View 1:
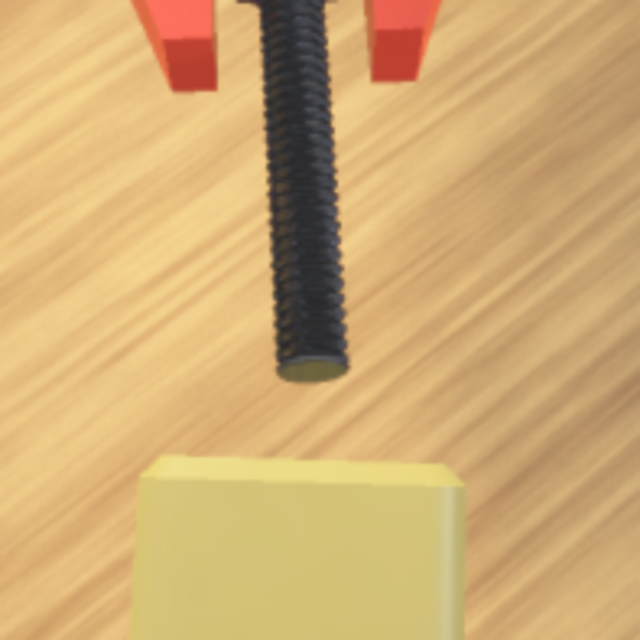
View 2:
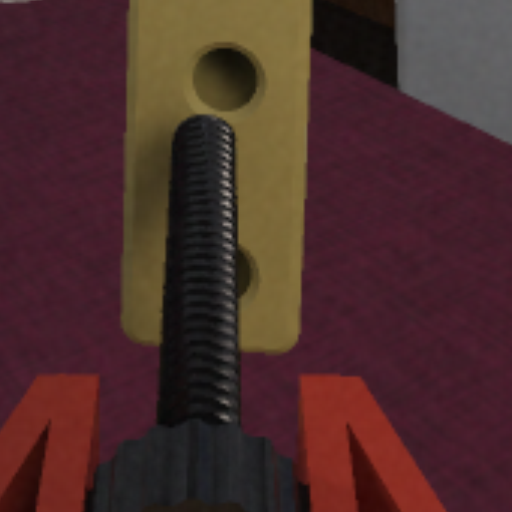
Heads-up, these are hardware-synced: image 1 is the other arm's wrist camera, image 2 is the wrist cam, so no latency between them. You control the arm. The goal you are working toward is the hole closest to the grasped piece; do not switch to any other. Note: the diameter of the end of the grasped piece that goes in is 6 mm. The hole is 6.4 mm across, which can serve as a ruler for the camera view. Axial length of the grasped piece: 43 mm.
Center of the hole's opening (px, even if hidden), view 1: (293, 462)
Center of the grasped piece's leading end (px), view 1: (313, 373)
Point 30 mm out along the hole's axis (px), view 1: (308, 70)
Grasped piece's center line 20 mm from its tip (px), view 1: (299, 140)
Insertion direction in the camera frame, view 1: [-0.03, 0.97, -0.24]
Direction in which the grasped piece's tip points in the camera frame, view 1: [0.07, 0.89, -0.46]
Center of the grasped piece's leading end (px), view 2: (203, 139)
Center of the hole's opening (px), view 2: (224, 83)
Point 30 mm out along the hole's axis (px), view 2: (190, 234)
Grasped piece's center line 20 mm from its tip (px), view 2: (200, 304)
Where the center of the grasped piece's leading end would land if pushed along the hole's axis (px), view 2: (210, 110)
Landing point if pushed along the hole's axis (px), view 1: (309, 462)

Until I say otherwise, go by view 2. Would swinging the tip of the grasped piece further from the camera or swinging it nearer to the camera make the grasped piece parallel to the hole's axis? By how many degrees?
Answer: 12° further

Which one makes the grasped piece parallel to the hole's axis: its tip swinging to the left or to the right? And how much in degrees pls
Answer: 8° right

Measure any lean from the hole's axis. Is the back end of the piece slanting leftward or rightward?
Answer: It slants rightward.

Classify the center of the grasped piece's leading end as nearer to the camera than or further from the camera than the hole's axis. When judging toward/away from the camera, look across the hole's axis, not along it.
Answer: Further

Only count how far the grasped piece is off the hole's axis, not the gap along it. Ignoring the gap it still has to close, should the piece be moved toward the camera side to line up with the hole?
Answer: Yes
